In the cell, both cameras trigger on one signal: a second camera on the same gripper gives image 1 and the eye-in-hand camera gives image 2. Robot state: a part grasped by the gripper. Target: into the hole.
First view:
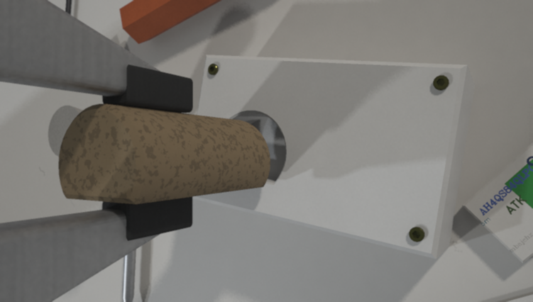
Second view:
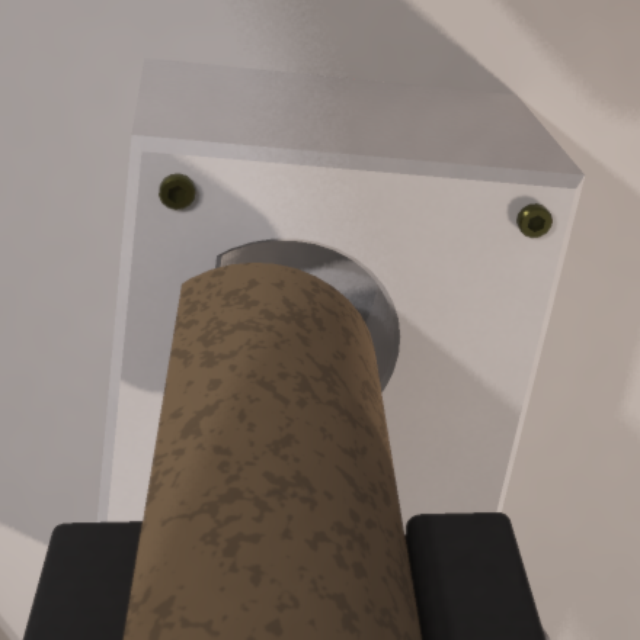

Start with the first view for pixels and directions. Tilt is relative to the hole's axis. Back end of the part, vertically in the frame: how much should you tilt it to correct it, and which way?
4°, up
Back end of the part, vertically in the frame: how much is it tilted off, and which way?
4°, down
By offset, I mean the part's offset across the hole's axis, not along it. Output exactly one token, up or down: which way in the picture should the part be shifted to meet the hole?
up
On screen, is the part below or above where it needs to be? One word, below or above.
below
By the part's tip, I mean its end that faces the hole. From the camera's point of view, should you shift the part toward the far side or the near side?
The near side
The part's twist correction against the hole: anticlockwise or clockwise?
The twist correction is clockwise.
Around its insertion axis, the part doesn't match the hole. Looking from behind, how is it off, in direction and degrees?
Counter-clockwise by 8°
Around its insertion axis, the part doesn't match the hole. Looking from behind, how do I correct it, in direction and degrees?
Clockwise by 8°
